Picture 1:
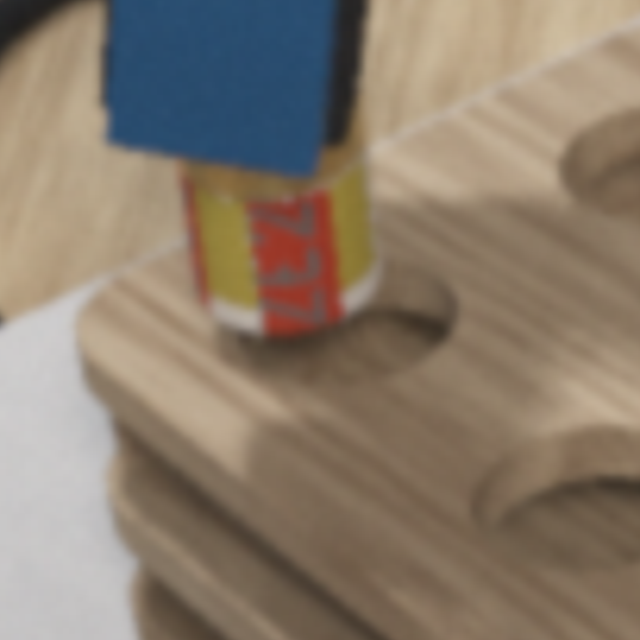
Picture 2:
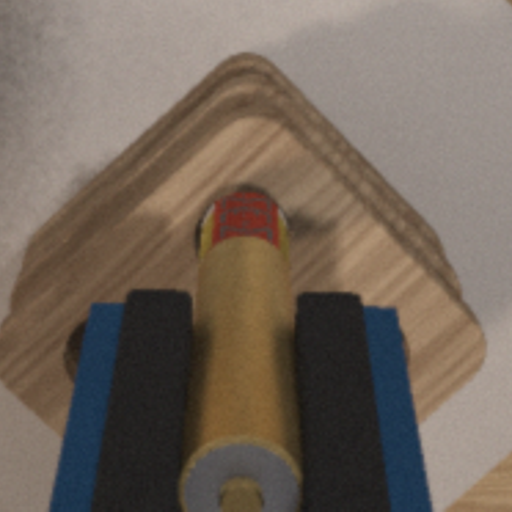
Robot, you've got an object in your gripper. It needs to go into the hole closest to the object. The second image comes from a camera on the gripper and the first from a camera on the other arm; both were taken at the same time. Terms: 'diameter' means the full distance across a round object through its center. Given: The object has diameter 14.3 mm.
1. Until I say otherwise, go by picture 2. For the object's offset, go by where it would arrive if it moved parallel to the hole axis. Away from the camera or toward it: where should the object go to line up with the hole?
Away from it
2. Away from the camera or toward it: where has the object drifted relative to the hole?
Toward it
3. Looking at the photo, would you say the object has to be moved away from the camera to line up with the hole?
Yes
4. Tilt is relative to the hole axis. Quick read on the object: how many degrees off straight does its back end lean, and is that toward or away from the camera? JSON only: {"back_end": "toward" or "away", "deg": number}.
{"back_end": "away", "deg": 2.4}
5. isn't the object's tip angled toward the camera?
yes
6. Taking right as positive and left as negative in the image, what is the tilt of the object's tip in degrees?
3.5°
